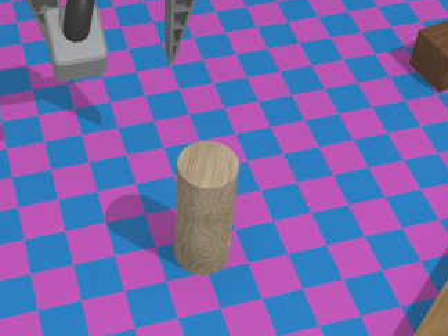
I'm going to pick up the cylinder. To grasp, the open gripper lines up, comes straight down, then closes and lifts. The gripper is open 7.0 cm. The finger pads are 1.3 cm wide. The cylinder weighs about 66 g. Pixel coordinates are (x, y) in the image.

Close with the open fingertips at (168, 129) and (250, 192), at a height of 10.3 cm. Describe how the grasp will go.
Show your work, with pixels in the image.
Way in: clear.
Between the pads: nothing. They close 0.8 cm short of it.
Answer: The fingers miss it, and close on air.
